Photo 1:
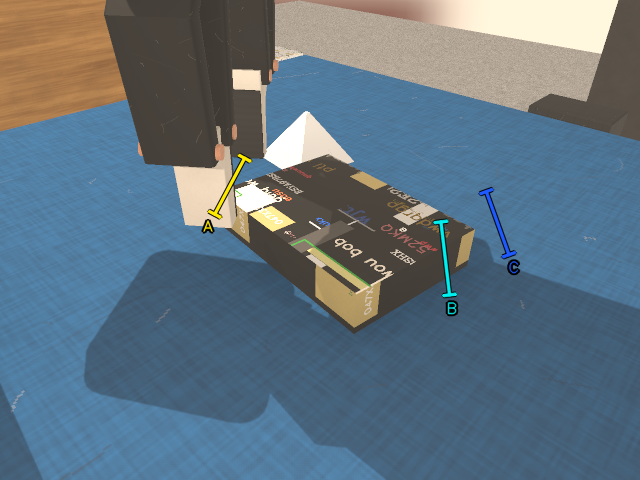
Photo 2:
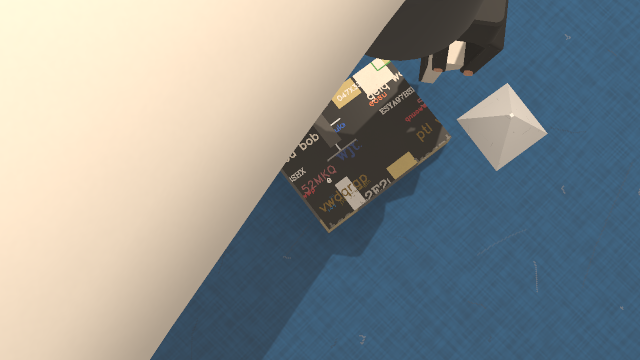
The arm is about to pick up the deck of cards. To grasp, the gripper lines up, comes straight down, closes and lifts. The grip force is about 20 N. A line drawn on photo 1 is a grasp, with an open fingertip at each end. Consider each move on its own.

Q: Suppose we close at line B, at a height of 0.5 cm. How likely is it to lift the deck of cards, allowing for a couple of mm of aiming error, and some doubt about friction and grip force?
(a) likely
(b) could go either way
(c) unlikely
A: c

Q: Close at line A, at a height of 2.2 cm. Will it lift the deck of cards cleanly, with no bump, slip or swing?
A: No.
